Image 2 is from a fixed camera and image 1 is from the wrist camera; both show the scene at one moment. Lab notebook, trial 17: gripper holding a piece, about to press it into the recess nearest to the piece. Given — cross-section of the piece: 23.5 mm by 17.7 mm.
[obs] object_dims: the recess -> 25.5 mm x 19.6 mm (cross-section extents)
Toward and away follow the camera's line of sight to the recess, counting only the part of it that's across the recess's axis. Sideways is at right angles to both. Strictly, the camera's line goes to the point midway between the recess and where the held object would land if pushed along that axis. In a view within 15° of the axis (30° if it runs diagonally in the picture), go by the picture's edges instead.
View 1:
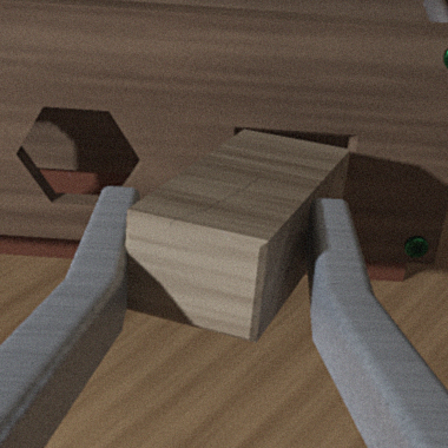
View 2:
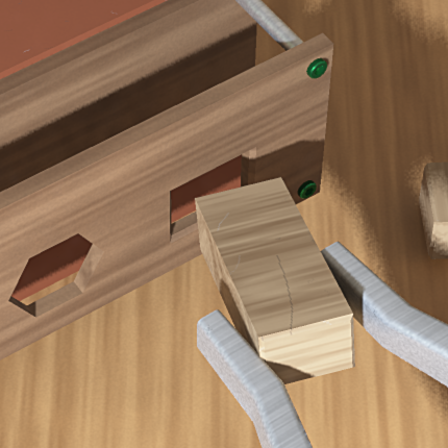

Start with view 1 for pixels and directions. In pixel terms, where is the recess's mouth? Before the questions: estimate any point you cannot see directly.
(291, 173)
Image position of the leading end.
(292, 177)
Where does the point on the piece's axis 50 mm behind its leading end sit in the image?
(208, 259)
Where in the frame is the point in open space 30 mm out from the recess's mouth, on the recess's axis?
(293, 247)
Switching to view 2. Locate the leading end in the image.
(239, 211)
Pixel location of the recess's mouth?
(212, 195)
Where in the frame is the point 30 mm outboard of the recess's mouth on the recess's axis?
(277, 267)
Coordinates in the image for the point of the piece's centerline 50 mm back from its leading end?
(297, 332)
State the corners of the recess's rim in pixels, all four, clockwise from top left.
(173, 192), (252, 152), (250, 199), (174, 238)
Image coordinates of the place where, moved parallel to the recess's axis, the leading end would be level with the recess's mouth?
(211, 180)
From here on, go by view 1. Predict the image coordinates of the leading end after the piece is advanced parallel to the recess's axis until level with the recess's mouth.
(292, 148)
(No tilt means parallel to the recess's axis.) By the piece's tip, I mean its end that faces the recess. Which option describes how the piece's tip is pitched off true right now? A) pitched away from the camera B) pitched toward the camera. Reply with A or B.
A
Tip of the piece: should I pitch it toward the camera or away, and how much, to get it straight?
Toward, 14°
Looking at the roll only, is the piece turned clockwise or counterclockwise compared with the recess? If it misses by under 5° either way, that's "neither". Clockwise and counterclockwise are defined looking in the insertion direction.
neither
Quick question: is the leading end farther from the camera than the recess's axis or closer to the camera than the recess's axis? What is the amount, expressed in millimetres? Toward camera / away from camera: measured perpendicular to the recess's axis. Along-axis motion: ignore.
closer, 7 mm
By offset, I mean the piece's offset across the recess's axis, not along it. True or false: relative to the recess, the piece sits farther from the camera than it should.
False
